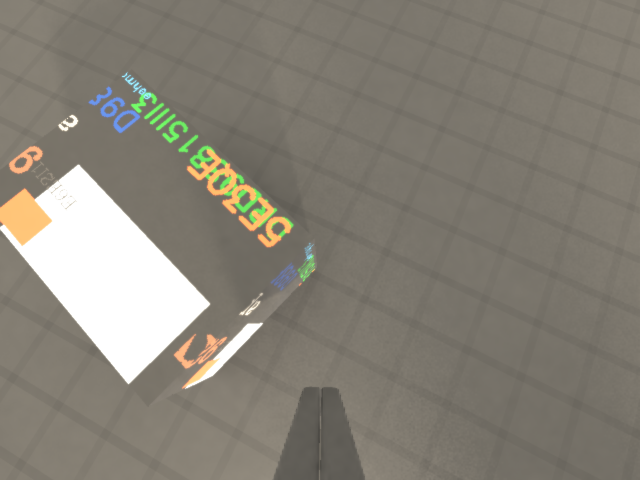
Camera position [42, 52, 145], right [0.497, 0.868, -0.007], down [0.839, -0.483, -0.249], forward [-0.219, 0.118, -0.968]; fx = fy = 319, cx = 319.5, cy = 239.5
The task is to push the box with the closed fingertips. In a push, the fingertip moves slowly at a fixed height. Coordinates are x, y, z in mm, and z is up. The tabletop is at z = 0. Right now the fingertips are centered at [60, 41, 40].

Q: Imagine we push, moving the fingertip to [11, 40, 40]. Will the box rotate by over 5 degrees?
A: Yes.

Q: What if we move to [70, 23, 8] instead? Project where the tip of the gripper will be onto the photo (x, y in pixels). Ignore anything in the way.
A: [293, 426]

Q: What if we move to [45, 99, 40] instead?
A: [448, 258]

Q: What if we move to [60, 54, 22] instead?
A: [353, 362]

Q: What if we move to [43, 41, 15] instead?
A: [299, 337]

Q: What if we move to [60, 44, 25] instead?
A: [329, 378]
